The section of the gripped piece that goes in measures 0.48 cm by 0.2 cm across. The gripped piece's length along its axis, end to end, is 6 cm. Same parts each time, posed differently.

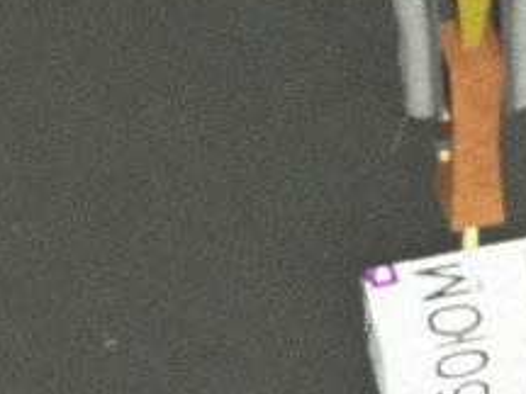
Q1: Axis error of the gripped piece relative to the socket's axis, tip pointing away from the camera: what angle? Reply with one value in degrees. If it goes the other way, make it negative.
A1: 0
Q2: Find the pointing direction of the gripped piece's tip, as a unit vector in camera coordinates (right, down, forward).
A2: [0.06, 0.84, 0.54]

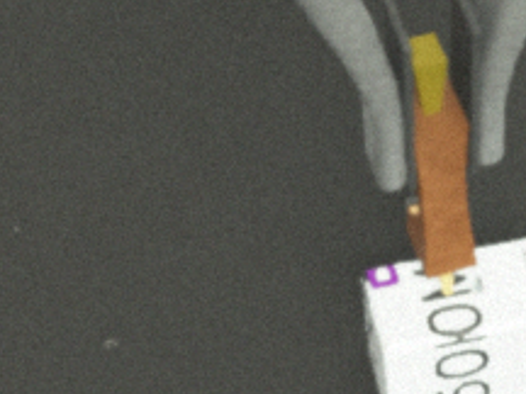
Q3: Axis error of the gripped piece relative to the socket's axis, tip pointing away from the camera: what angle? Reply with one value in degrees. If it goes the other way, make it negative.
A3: 6
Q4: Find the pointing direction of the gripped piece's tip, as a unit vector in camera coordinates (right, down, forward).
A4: [0.12, 0.77, 0.63]
